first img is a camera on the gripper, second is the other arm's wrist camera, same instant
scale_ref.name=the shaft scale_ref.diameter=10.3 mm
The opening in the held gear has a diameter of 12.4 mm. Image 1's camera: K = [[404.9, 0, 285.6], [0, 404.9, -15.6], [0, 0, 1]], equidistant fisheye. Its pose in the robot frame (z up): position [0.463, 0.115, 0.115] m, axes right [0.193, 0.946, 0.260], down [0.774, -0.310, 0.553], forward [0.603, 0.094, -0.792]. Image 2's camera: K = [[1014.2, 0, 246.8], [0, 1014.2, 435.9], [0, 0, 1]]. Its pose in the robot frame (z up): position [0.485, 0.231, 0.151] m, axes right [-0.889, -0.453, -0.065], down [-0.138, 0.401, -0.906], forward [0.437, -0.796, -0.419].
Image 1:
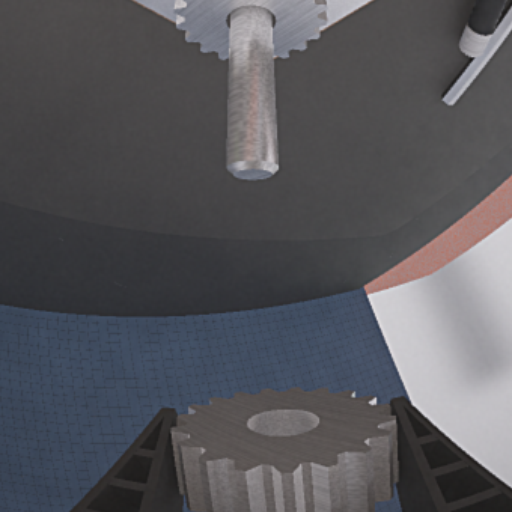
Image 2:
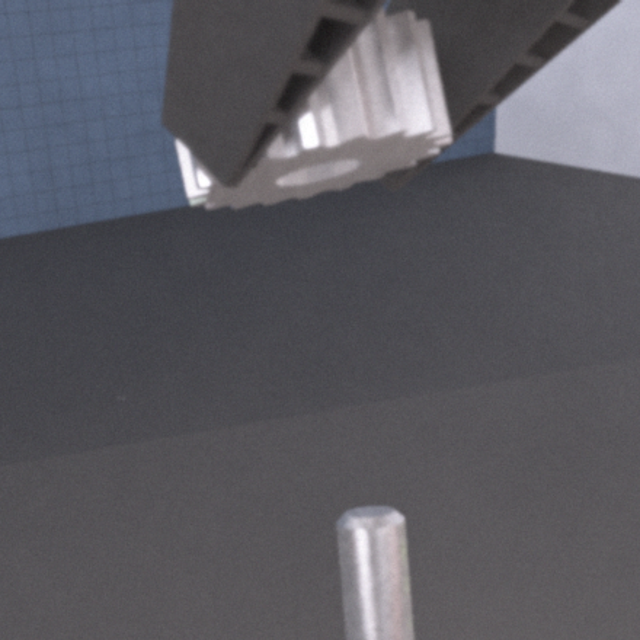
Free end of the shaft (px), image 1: (252, 174)
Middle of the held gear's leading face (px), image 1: (283, 421)
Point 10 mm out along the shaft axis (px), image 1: (254, 223)
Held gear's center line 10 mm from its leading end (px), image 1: (286, 462)
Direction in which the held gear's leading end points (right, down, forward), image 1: [-0.06, -0.82, 0.57]
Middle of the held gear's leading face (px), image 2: (318, 173)
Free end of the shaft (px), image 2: (369, 512)
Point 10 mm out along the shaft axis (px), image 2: (364, 447)
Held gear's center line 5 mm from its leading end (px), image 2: (311, 138)
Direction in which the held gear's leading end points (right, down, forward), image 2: [0.21, 0.98, 0.06]
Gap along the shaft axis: 50.4 mm
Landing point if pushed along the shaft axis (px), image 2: (348, 516)
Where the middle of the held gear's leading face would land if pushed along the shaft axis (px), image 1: (269, 176)

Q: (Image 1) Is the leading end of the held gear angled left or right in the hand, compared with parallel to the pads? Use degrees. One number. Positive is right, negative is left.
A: 0

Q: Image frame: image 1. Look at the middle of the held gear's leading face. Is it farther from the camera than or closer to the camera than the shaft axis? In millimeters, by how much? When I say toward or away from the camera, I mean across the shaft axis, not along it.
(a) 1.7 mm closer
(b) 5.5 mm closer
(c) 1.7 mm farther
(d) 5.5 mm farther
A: c

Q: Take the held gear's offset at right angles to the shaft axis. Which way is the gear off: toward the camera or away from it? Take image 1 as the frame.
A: Away from the camera, 1.7 mm.

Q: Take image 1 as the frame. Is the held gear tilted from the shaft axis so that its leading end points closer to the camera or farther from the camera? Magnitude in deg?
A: 8° closer

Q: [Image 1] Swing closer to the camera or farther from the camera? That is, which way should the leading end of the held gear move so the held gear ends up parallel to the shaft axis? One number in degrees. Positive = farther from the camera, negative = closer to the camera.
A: 8

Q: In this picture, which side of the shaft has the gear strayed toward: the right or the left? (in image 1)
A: It has strayed toward the right.

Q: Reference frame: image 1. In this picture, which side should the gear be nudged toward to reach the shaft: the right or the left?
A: It should be nudged toward the left.

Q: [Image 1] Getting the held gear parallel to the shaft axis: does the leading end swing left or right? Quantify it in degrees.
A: 1° right

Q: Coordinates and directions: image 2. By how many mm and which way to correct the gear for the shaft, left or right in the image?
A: 3.3 mm right

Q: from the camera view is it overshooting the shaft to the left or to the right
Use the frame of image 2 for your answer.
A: to the left

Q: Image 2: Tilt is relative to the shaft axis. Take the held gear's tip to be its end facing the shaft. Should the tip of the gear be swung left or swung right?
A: It should be swung left.

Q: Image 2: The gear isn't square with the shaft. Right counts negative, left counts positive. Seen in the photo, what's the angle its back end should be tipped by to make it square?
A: -7°
